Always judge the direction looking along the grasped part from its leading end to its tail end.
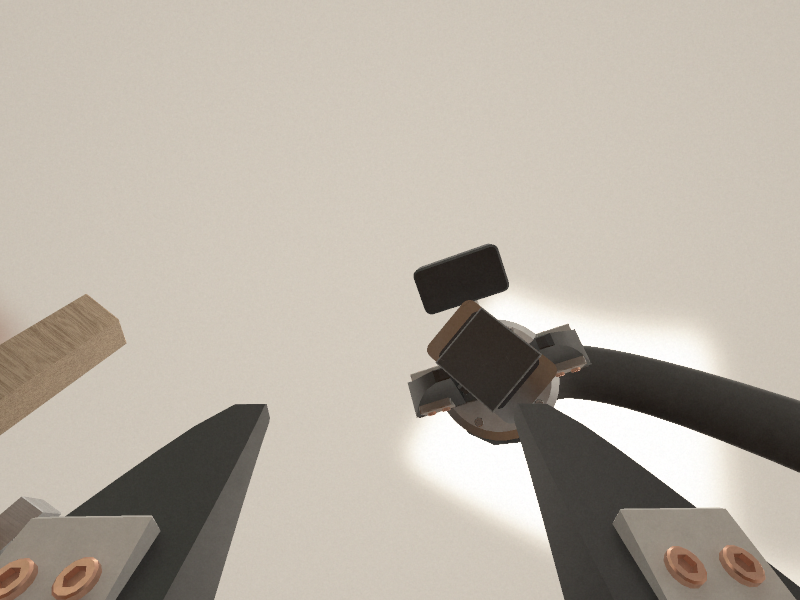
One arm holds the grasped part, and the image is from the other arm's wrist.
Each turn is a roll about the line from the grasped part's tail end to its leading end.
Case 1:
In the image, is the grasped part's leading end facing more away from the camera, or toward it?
toward

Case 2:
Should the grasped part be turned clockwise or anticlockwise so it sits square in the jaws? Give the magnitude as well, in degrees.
32 degrees clockwise
